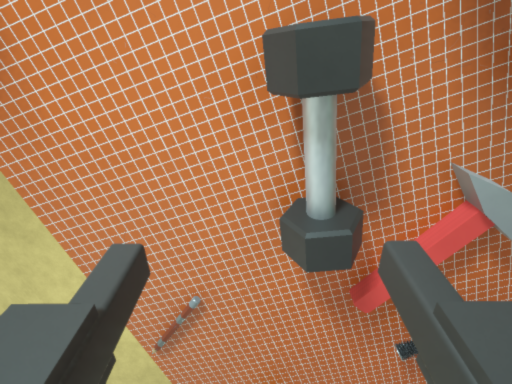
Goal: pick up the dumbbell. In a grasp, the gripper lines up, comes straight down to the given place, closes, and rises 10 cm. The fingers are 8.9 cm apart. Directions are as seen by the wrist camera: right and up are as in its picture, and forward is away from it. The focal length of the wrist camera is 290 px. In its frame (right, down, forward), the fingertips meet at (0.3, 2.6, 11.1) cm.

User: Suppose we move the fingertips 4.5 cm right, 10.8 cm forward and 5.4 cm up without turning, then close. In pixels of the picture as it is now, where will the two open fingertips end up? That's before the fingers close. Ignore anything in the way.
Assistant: (259, 155) and (378, 153)

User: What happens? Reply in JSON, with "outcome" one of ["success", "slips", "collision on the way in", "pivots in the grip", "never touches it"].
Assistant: {"outcome": "slips"}

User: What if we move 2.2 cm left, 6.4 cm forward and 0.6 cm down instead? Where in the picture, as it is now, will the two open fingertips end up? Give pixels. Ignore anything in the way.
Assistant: (150, 244) and (298, 243)

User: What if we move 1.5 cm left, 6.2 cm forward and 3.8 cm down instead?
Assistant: (161, 300) and (311, 299)

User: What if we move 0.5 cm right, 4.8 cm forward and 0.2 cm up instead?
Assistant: (189, 236) and (351, 235)

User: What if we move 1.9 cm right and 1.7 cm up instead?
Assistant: (197, 215) and (430, 212)

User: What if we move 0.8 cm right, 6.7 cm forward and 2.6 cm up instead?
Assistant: (200, 192) and (345, 190)

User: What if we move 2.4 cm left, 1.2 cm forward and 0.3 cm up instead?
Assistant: (103, 245) and (312, 243)

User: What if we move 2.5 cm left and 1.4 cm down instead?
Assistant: (81, 297) and (313, 296)

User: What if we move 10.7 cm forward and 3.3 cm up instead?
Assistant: (200, 183) and (319, 181)
